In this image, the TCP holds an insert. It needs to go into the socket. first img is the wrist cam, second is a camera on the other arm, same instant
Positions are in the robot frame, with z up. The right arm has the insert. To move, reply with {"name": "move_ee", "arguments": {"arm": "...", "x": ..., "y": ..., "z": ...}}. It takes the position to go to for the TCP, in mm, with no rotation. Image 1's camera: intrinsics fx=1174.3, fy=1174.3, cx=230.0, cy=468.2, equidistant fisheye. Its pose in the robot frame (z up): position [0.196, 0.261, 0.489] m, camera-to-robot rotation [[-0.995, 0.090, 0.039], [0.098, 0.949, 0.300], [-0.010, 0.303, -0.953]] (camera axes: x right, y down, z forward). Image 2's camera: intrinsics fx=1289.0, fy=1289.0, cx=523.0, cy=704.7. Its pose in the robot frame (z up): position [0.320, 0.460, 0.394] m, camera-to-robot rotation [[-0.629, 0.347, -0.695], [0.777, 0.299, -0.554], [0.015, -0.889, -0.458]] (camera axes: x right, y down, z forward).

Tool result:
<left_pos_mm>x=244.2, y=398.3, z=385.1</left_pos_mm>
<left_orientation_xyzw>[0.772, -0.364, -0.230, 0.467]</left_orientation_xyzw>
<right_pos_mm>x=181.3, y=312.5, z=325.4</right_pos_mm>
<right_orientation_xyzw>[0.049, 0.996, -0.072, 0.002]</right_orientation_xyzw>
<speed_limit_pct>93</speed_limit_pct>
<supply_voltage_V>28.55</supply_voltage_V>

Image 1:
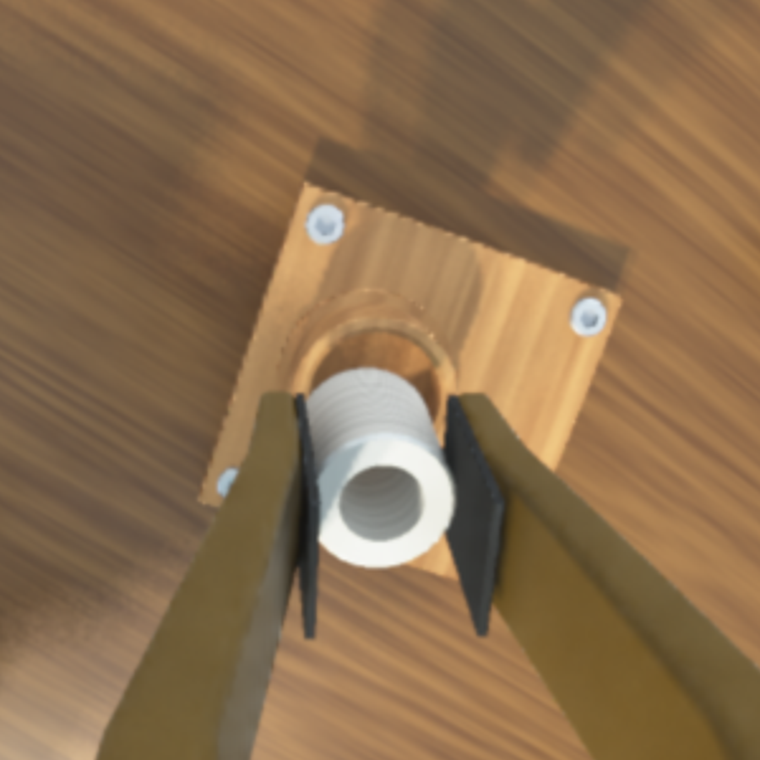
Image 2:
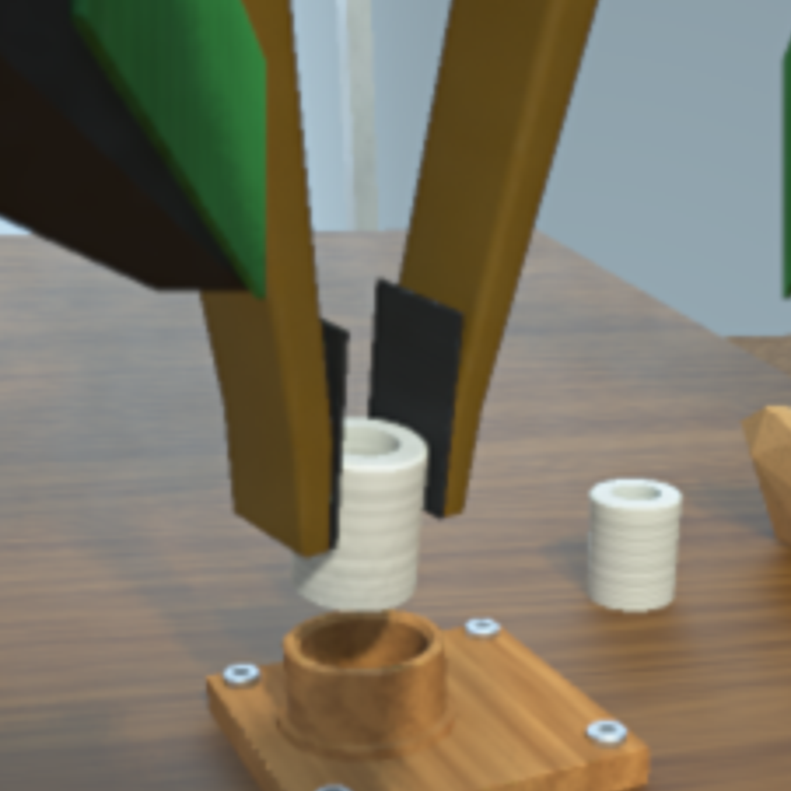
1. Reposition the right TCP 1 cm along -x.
{"name": "move_ee", "arguments": {"arm": "right", "x": 171.3, "y": 312.5, "z": 325.4}}
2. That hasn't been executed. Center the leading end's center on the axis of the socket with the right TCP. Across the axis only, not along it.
{"name": "move_ee", "arguments": {"arm": "right", "x": 177.9, "y": 310.9, "z": 325.4}}
